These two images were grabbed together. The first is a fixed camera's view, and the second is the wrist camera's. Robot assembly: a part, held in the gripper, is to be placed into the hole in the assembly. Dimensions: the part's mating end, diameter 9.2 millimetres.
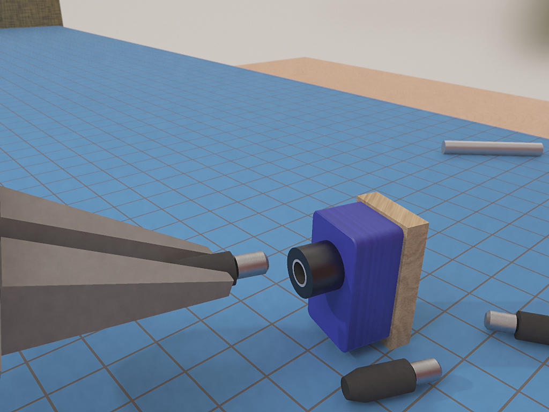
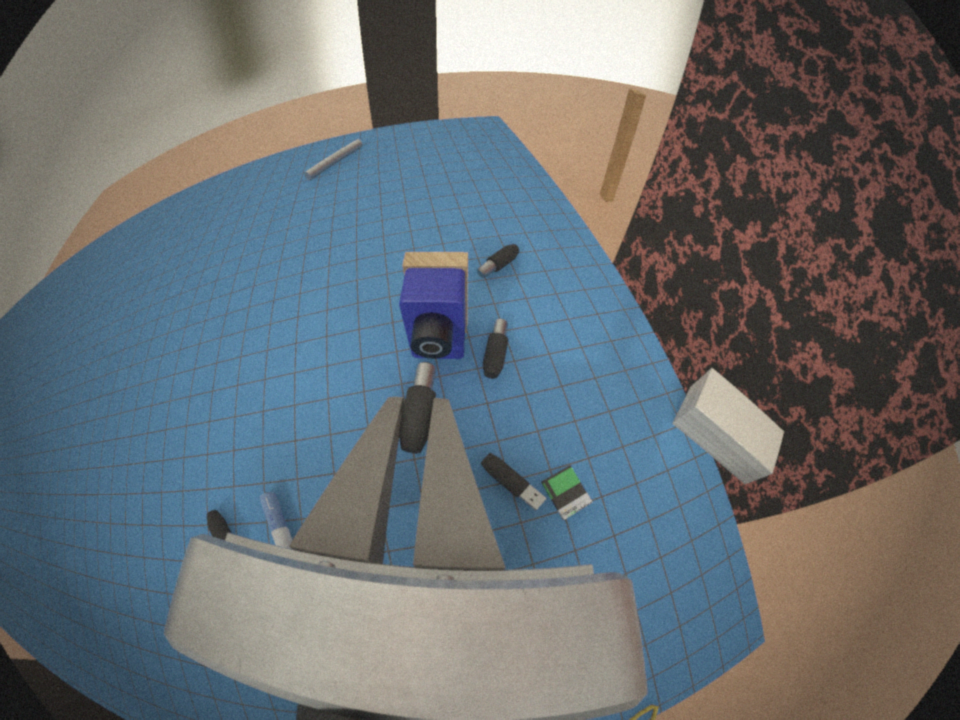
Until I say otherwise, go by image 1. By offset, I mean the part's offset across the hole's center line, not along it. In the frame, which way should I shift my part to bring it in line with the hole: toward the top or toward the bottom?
bottom

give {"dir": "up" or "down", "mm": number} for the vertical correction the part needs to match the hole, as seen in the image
{"dir": "down", "mm": 7.6}

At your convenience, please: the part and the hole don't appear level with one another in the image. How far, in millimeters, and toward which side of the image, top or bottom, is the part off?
Toward the top, 7.6 mm

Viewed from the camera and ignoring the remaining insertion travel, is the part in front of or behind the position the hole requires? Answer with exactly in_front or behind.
in_front

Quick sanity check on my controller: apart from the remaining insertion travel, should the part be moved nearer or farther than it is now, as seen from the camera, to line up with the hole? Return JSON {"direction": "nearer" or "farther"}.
{"direction": "farther"}

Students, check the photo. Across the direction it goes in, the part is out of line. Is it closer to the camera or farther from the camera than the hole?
Closer

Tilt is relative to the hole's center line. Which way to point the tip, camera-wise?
Away from the camera.

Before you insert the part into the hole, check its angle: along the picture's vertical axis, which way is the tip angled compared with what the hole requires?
Down

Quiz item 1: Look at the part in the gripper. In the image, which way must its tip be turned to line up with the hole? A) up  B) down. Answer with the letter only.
A

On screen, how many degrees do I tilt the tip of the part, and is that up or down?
3°, up
